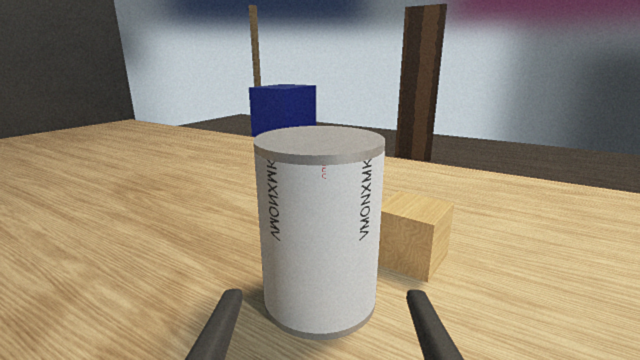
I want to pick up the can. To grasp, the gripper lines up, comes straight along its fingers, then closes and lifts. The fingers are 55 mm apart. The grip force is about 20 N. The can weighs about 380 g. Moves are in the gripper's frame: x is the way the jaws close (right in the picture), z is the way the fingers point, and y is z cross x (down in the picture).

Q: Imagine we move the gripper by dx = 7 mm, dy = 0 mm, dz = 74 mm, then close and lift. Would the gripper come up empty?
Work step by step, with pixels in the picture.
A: Open fingertips: (285, 206) and (387, 206)
Their height above the table: 78 mm
Way in: a finger hits the can at (283, 215).
Answer: Yes.

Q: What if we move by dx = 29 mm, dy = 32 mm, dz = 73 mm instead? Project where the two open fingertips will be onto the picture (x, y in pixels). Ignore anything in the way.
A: (327, 259) and (424, 259)

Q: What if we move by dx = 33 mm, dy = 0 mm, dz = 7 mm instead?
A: (341, 282) and (496, 282)

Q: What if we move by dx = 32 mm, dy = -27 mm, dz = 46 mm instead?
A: (335, 175) and (462, 175)

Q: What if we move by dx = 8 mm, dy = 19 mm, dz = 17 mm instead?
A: (276, 307) and (413, 308)
